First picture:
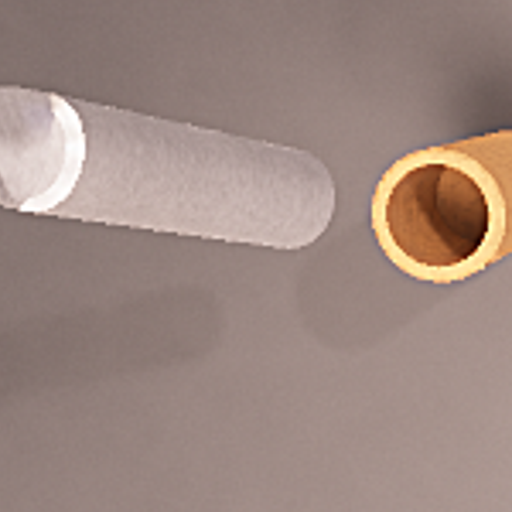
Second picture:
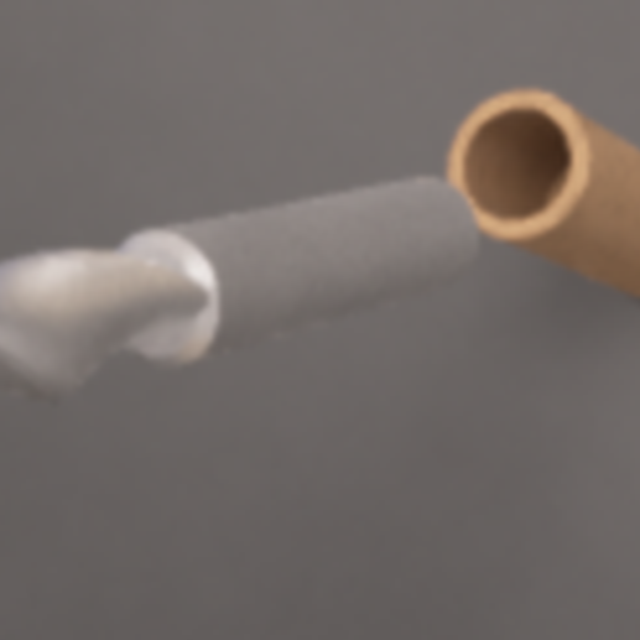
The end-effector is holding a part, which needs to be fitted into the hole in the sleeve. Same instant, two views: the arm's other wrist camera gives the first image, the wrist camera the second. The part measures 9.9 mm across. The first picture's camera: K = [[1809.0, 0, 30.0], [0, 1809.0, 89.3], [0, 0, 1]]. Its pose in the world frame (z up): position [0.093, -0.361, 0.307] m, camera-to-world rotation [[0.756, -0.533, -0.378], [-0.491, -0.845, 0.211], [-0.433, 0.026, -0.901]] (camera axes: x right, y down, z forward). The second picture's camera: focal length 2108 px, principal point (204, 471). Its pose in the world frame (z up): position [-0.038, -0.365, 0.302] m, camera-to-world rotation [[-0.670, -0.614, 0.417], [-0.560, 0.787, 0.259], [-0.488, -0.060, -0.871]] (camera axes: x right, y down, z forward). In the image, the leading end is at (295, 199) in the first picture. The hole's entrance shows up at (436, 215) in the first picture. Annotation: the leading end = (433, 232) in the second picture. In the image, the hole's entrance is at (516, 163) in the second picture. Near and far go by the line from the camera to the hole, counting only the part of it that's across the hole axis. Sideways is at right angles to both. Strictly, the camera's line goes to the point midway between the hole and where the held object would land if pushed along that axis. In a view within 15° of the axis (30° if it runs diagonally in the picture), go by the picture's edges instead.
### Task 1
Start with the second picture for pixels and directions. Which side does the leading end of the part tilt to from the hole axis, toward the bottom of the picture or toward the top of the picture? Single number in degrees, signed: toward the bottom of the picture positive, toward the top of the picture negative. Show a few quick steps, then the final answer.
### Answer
Leading end at (433, 232)
50 mm back along its center line: (98, 315)
If it were straight, that would be at (139, 114)
The difference has a component of 200.7 px toward the bottom of the picture
At about 14.77 px/mm, that's 200.7 / 14.77 = 13.6 mm
Its tail end leans asin(13.6 / 50) = 16° that way, so its leading end points toward the top of the picture
=> -16

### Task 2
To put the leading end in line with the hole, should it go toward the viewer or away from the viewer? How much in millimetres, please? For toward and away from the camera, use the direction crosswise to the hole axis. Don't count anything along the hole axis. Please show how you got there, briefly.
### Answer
The second picture: leading end at (433, 232), hole at (516, 163)
The first picture: leading end at (295, 199), hole at (436, 215)
Let g be the gap along the axis, d the offset away from the second picture's camera, and s the offset downward in the second picture
s ≈ 8.8 mm
In the second picture it looks 3.6 mm out along the axis: 0.4 g + 0.91 d - 0.05 s = 3.6
In the first picture it looks 12.3 mm out along the axis: 0.24 g - 0.9 d + 0.35 s = 12.3
Solving: g = 20.8 mm, d = -4.7 mm
=> away, 4.7 mm
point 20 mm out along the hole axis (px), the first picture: (390, 233)
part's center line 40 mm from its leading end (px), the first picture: (53, 155)
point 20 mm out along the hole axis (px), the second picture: (435, 121)
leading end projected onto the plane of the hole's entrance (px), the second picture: (517, 266)
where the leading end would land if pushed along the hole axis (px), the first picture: (351, 184)
